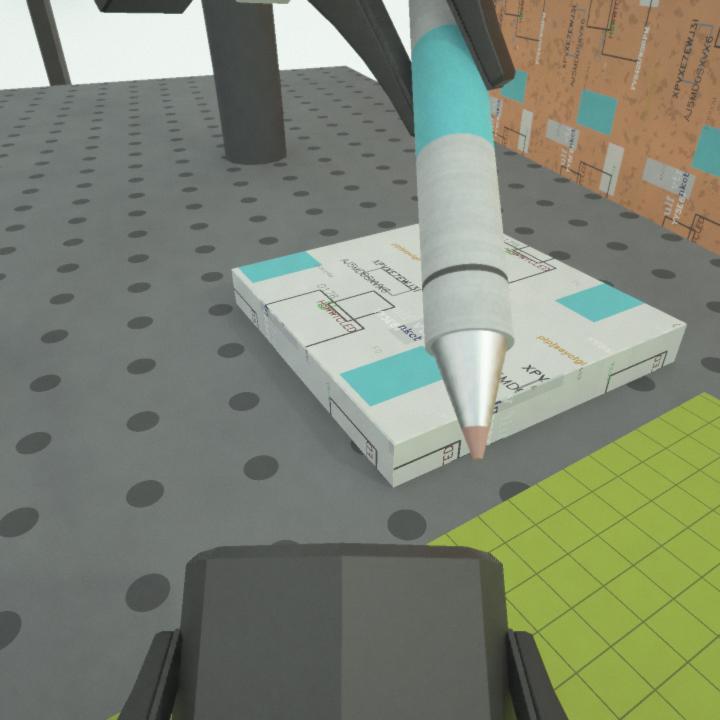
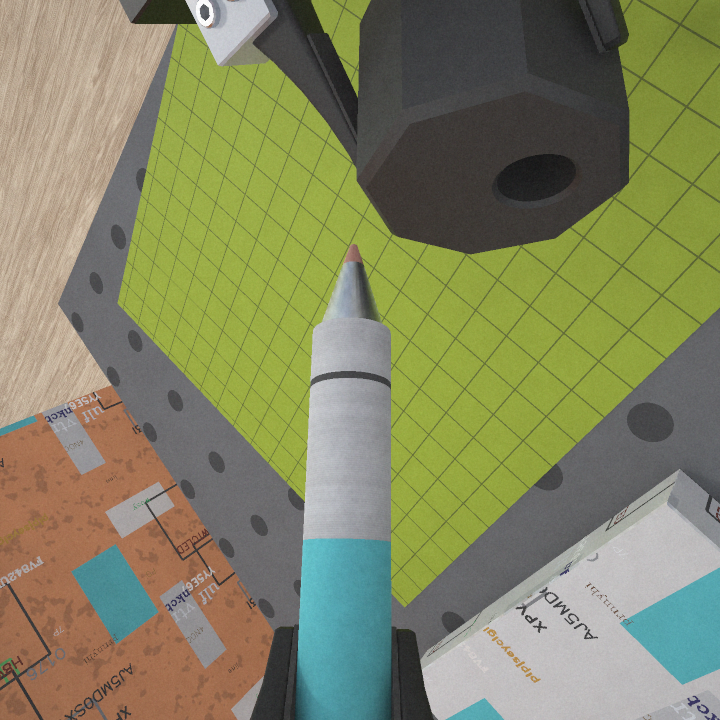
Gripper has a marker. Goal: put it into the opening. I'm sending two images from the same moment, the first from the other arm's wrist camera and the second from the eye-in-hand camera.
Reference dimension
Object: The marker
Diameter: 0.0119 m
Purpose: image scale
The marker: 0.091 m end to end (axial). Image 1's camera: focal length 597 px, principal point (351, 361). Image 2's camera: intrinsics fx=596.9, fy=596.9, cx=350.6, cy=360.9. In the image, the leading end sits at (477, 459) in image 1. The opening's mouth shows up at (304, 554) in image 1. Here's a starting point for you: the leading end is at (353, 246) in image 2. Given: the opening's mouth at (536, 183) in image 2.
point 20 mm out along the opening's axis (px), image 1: (308, 424)
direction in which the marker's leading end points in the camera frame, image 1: [0.00, 0.93, -0.36]
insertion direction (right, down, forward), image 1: [0.00, 0.93, -0.36]
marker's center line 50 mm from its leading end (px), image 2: (346, 572)
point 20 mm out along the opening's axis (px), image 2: (547, 293)
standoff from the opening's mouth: 10.5 mm
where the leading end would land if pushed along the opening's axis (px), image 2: (354, 191)
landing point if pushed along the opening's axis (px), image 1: (484, 546)
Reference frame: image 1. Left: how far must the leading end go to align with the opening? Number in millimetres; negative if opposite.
23.9
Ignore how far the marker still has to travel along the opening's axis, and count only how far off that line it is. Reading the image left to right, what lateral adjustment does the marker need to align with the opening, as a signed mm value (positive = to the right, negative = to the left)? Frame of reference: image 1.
-23.9 mm
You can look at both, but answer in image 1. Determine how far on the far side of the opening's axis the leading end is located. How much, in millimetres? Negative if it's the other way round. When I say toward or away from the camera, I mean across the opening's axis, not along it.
-17.8
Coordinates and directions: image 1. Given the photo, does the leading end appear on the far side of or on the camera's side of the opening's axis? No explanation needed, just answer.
camera's side
